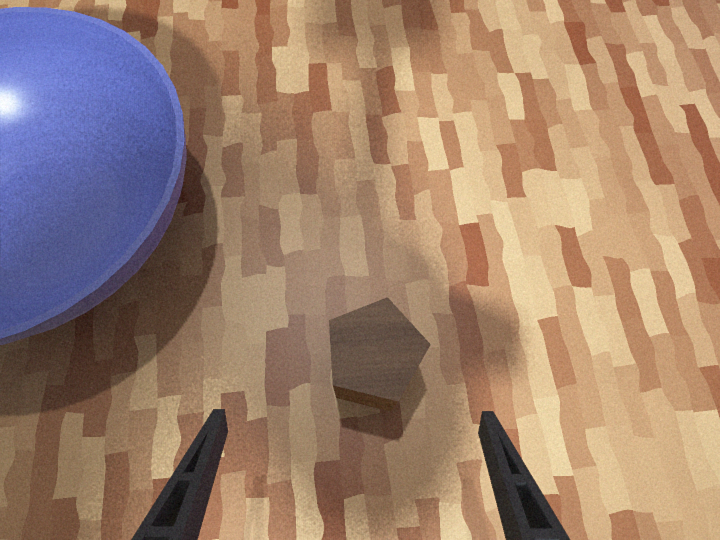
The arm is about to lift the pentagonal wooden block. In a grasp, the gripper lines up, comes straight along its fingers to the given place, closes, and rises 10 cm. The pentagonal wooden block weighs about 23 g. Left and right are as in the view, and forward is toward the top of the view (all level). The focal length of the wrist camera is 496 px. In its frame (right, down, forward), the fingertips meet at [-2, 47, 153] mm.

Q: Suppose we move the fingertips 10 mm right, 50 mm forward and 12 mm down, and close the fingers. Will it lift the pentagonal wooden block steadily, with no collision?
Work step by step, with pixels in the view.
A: Open fingertips: [274, 279] and [487, 281]
Their height above the table: 47 mm
Way in: clear.
Between the pads: nothing. They close 8 mm to the side of it.
Answer: No

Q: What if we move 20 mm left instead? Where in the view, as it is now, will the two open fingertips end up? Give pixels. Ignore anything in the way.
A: [161, 420] and [415, 422]

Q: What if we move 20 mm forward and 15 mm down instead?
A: [242, 363] and [464, 365]
